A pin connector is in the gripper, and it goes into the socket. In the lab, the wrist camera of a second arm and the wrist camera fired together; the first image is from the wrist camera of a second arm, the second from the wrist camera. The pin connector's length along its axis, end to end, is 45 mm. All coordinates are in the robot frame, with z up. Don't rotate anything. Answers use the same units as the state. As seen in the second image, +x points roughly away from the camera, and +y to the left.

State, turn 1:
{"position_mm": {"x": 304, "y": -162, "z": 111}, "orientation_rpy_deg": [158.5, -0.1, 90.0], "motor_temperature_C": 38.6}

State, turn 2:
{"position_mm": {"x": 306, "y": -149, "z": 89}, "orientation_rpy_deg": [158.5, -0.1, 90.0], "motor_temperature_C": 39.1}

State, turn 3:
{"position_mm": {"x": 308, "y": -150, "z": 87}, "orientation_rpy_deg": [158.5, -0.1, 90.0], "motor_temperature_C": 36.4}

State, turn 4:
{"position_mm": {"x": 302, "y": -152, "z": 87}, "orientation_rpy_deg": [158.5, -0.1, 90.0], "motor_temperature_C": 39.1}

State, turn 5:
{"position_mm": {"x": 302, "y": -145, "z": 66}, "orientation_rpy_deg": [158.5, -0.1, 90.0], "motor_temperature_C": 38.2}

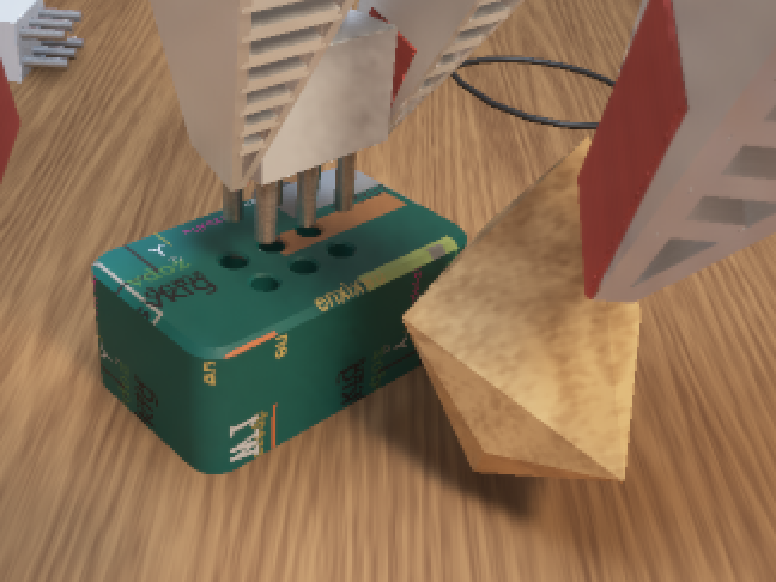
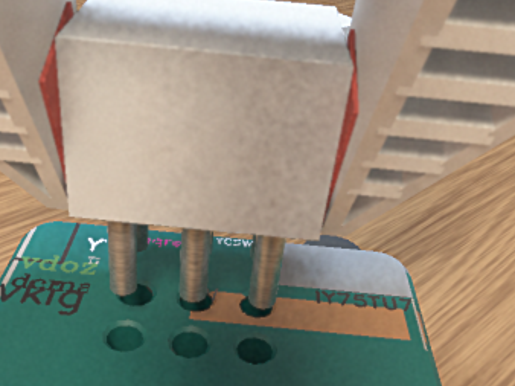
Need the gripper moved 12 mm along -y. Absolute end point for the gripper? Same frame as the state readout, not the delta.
{"x": 302, "y": -157, "z": 66}
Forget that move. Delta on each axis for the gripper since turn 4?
{"x": 0, "y": 7, "z": -21}
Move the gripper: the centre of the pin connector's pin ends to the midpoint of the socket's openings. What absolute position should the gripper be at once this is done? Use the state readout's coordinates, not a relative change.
{"x": 302, "y": -145, "z": 54}
